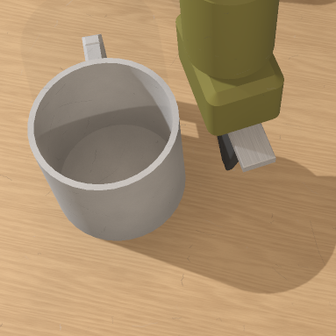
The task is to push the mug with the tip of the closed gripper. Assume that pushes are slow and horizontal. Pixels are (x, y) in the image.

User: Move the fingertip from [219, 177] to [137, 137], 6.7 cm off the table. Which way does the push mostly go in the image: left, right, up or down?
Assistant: left

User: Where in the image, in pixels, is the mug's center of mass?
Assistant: [113, 149]

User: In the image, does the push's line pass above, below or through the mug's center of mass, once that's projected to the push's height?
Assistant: Through it

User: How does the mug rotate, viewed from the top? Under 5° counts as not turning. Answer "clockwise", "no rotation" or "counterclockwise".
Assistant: no rotation
